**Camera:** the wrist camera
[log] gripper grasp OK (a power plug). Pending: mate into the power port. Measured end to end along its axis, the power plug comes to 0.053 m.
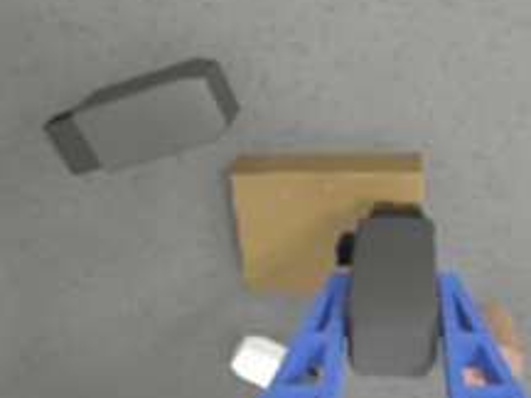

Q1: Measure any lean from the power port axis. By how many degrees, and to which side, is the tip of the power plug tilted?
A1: 2° to the right
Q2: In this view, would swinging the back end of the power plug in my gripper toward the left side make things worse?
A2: Yes
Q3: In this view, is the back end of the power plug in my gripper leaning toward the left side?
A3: Yes
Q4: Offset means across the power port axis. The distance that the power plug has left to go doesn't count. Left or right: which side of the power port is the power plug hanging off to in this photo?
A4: right
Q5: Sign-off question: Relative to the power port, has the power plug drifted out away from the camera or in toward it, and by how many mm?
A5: In toward the camera, 20.1 mm
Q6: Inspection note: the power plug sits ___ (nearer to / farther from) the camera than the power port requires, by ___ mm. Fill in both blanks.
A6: Nearer to, 20.1 mm
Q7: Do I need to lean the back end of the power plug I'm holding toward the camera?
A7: No.
